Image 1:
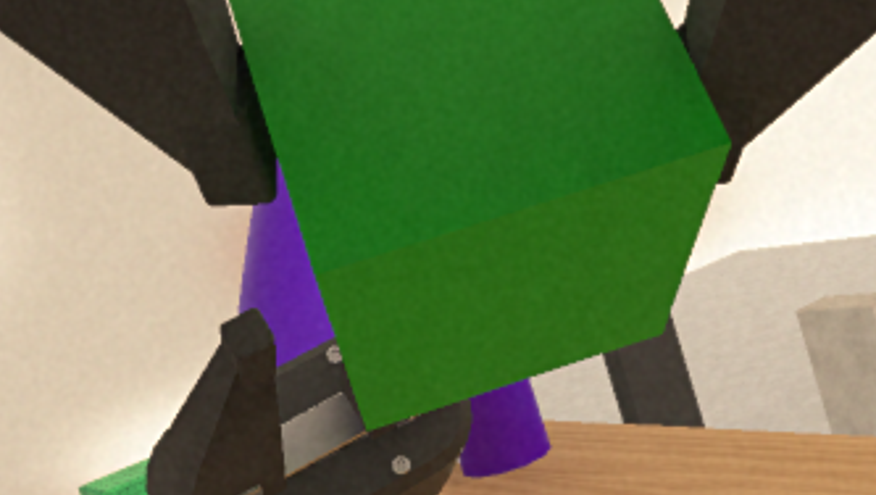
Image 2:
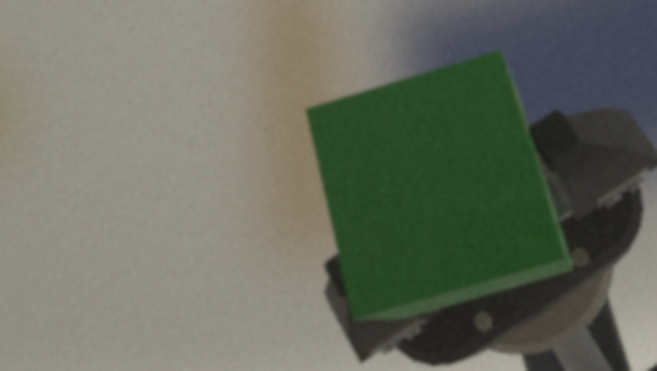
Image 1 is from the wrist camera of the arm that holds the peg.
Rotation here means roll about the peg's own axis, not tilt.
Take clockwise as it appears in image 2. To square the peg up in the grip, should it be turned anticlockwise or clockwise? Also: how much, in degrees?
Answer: Anticlockwise, 17°
